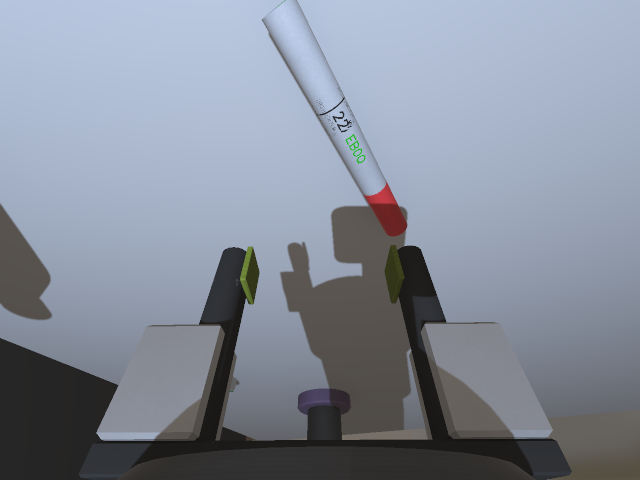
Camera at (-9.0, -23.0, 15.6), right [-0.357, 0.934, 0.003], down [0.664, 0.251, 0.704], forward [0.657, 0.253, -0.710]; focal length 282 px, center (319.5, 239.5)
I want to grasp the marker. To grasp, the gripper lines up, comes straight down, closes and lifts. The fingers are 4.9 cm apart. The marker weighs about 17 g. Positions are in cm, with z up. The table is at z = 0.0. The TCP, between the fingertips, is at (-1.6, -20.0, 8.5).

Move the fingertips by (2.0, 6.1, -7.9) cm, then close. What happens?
It's held firmly, and lifts cleanly.

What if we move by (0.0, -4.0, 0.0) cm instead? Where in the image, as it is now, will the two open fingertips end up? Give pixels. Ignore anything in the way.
(139, 231) and (283, 230)

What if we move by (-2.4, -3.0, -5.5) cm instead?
(218, 113) and (331, 111)
